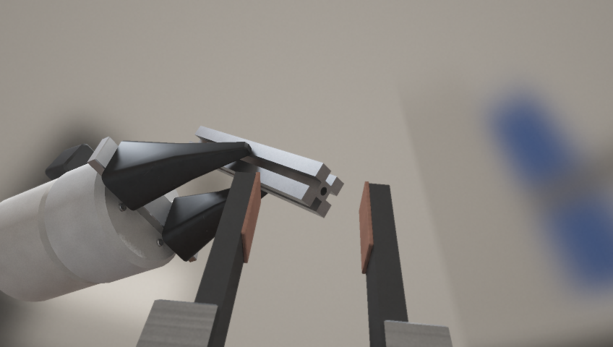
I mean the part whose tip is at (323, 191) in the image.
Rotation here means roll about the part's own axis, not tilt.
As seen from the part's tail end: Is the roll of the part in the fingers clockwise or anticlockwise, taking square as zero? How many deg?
Clockwise, 15.0°
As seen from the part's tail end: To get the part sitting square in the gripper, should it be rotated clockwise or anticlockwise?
Anticlockwise
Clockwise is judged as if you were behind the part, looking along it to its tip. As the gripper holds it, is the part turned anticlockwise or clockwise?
Clockwise
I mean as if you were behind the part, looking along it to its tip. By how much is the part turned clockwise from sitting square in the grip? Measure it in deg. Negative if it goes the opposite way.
15.0
